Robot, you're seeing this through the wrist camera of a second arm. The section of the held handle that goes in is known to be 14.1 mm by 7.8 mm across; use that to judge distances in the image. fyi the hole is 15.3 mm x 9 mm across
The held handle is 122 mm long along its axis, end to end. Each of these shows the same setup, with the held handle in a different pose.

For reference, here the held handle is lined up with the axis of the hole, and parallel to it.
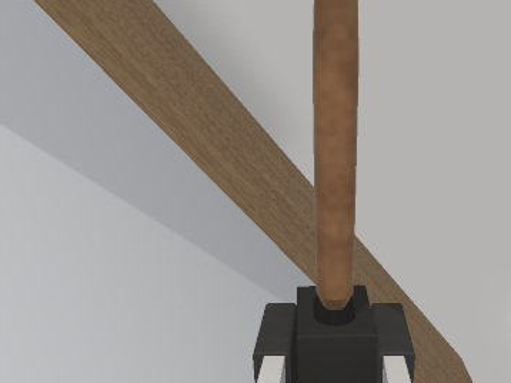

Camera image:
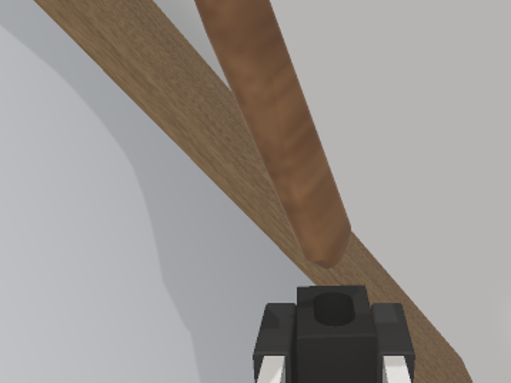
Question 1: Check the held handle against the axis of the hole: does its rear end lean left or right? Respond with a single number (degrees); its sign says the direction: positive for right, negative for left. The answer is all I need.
-19
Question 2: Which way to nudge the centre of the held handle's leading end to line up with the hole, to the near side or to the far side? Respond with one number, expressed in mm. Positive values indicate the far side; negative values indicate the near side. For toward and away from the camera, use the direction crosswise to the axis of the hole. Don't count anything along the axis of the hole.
-2.3
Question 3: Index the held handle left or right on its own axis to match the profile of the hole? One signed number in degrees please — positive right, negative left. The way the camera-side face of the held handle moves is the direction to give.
30

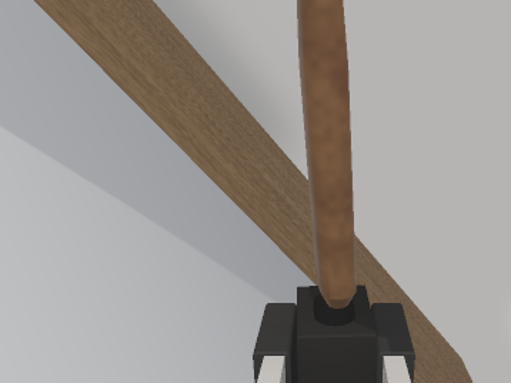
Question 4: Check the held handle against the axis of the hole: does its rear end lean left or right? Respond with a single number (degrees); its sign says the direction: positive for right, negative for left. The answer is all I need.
-3
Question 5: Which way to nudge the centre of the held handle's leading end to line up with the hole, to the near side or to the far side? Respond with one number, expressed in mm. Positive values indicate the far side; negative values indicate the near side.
-2.4
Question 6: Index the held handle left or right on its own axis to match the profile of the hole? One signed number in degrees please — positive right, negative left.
-6

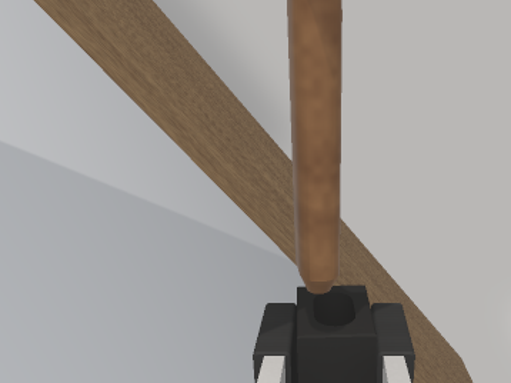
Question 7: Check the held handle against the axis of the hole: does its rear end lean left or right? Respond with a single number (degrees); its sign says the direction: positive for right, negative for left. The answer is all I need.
0
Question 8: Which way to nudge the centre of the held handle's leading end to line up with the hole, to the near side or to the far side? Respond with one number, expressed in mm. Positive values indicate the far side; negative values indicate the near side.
6.3
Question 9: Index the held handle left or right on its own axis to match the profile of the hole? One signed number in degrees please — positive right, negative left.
-7

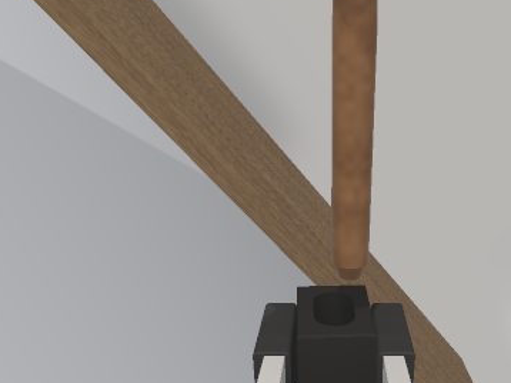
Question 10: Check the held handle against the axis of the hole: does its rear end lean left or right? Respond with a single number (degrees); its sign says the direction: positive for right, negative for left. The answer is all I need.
0
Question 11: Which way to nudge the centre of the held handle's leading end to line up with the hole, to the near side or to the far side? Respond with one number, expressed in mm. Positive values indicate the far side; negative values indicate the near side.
-4.1
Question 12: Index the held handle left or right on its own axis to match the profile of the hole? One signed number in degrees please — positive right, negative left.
2

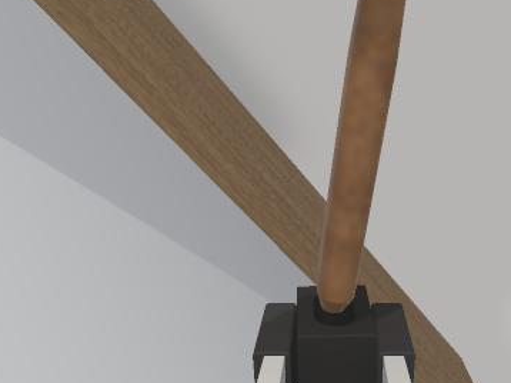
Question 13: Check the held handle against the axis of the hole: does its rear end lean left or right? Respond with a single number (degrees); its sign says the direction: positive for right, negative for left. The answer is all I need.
8
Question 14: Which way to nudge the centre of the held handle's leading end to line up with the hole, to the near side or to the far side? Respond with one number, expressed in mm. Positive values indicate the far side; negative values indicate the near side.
2.7
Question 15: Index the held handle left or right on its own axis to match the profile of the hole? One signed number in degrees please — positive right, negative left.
0

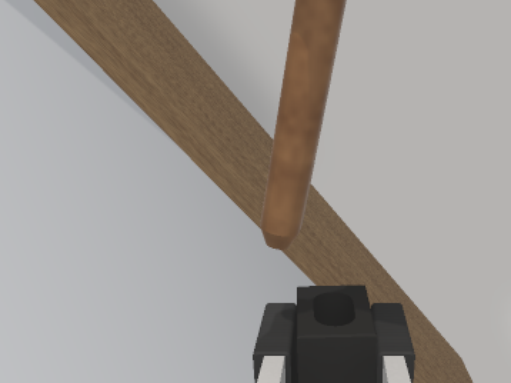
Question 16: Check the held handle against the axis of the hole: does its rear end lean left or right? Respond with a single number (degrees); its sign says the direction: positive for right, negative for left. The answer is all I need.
12
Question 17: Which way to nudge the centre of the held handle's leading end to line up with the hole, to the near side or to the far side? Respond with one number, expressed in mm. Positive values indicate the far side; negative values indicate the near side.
0.3
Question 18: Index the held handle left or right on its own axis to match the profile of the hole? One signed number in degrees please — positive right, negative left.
7
